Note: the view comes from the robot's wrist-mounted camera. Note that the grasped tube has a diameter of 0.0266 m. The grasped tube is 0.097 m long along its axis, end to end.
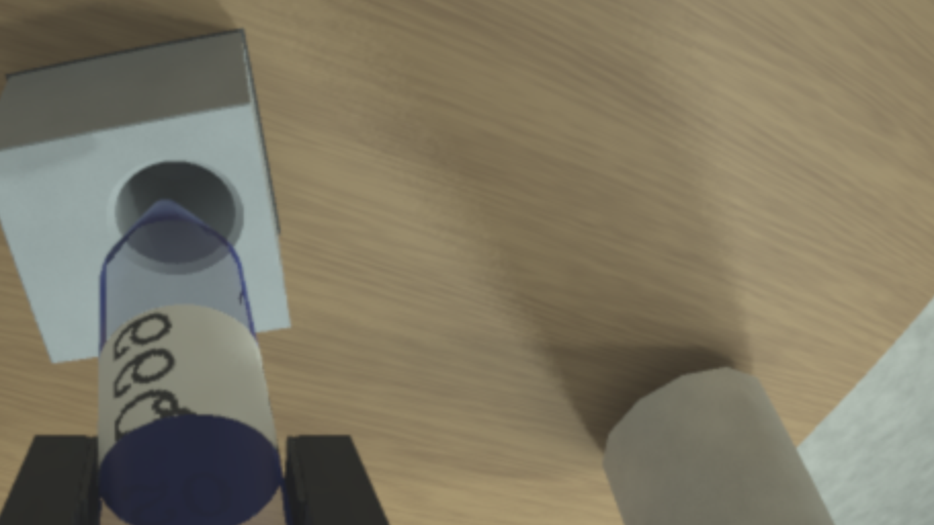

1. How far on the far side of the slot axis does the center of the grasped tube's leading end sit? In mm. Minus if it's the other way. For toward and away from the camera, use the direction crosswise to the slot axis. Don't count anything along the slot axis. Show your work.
Tip at (165, 213), slot at (174, 218)
Gap along the axis ≈ 22.8 mm
Pushed straight in, it lands at (167, 161)
Its miss has a component of 56.8 px closer to the camera
Scale that way ≈ 3.76 px/mm
Offset = 56.8 / 3.76 = 15.1 mm
=> -15.1

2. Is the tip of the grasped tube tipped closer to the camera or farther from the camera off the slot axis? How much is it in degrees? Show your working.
If it were straight, the grasped tube would be seen about 31° from end-on
It's seen about 32° from end-on
Its rear end leans 32 - 31 = 1° farther from the camera, so its tip points closer to the camera
=> closer, 1 deg
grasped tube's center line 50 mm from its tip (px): (180, 374)
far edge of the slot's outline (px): (172, 268)
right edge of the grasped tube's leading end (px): (181, 213)
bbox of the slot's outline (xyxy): [114, 164, 235, 268]
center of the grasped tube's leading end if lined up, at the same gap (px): (173, 274)
